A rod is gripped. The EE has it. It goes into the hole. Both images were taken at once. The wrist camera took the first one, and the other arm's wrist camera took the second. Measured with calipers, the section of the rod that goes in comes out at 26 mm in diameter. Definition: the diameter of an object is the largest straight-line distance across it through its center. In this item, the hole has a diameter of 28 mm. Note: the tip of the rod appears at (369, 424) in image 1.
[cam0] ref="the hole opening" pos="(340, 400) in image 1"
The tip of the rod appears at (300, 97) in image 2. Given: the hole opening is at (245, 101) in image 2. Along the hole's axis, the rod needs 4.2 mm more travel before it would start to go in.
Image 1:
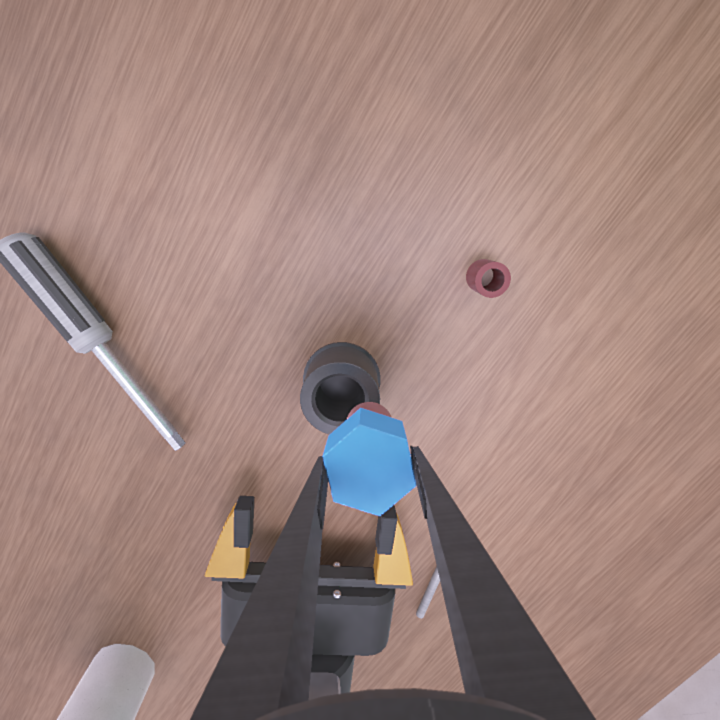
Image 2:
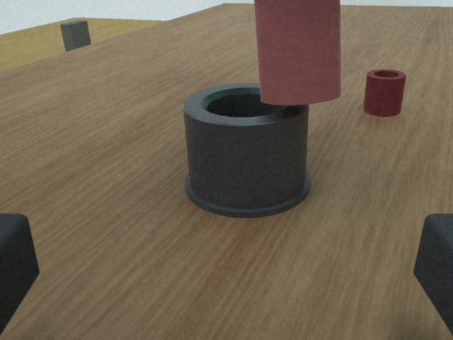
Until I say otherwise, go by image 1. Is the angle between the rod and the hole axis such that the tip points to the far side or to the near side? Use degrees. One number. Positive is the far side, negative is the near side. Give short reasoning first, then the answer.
Tip at (369, 424)
50 mm back along its center line: (369, 460)
If it were straight, that would be at (373, 477)
The difference has a component of 16.5 px to the near side
At about 1.98 px/mm, that's 16.5 / 1.98 = 8.3 mm
Its back end leans asin(8.3 / 50) = 10° that way, so its tip points to the far side
=> 10

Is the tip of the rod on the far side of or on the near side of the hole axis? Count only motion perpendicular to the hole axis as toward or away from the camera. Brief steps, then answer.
Image 1: tip at (369, 424), hole at (340, 400)
Image 2: tip at (300, 97), hole at (245, 101)
Let g be the gap along the axis, d the offset away from image 1's camera, and s the offset to the right in image 1
s ≈ 16.5 mm
In image 1 it looks 11.9 mm out along the axis: 0.41 g + 0.91 d - 0.08 s = 11.9
In image 2 it looks 0.6 mm out along the axis: 0.95 g - 0.32 d + 0.04 s = 0.6
Solving: g = 4.2 mm, d = 12.6 mm
=> Far side

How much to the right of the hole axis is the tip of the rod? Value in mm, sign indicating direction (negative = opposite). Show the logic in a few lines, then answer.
Tip at (369, 424), hole at (340, 400)
Gap along the axis ≈ 4.2 mm
Pushed straight in, it lands at (369, 421)
Its miss has a component of 29.4 px right
Scale that way ≈ 1.79 px/mm
Offset = 29.4 / 1.79 = 16.4 mm
=> 16.4

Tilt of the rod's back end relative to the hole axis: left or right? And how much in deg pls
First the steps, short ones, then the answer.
Tip at (369, 424)
50 mm back along its center line: (369, 460)
If it were straight, that would be at (373, 477)
The difference has a component of 3.9 px left
At about 2.29 px/mm, that's 3.9 / 2.29 = 1.7 mm
Its back end leans asin(1.7 / 50) = 2° that way, so its tip points right
=> Left, 2°
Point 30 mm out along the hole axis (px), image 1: (337, 425)
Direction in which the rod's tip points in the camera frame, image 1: [0.02, -0.15, 0.99]
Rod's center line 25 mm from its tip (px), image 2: (297, 16)
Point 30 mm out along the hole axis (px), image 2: (243, 12)
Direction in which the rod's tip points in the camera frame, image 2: [0.09, 0.94, 0.32]
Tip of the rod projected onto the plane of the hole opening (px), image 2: (299, 109)
